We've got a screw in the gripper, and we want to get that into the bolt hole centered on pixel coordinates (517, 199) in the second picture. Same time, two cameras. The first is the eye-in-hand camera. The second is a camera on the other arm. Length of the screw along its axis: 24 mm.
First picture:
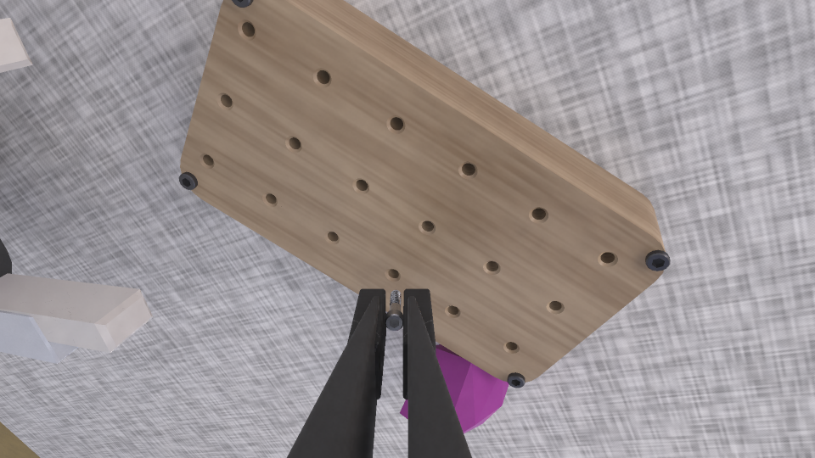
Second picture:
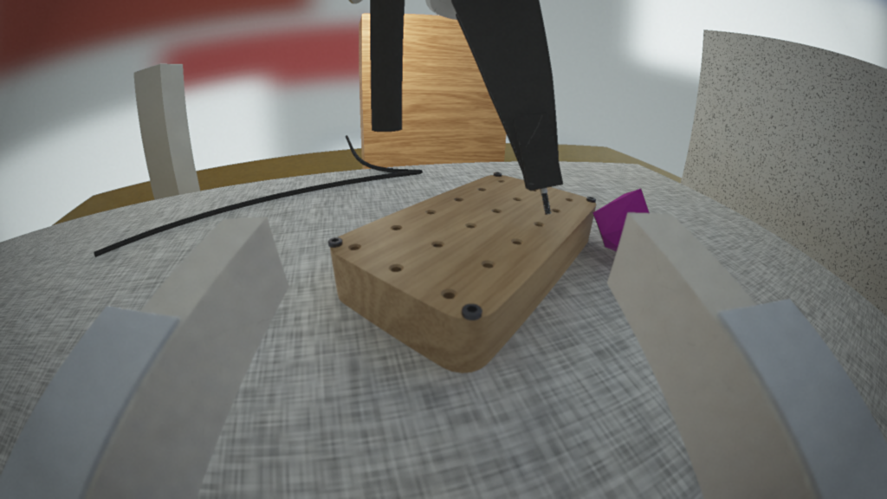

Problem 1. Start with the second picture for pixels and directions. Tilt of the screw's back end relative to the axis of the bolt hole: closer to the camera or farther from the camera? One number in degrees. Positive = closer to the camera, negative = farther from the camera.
-13
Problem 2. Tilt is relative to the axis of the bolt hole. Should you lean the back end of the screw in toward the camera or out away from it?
toward
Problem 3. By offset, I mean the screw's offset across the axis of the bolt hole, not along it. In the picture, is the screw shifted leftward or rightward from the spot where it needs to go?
It's shifted rightward.
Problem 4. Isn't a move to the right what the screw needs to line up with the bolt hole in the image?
No
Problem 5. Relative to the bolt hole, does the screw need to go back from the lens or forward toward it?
Back from the lens, 31.5 mm.
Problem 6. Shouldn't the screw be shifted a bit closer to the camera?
No
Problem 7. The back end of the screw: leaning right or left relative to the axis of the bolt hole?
left
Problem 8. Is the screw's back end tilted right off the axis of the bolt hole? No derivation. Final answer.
no
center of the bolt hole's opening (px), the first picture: (491, 267)
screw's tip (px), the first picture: (395, 294)
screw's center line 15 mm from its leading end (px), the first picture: (394, 311)
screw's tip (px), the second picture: (548, 214)
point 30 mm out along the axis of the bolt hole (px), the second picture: (522, 153)
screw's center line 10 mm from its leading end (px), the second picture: (544, 195)
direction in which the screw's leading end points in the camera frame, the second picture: [0.23, 0.96, 0.19]
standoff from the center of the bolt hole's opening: 5.4 mm
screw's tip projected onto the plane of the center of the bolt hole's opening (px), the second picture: (546, 223)
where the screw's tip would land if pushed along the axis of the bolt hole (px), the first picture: (399, 285)
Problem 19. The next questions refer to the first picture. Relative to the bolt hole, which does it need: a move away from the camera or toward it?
toward
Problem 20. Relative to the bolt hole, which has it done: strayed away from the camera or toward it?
away
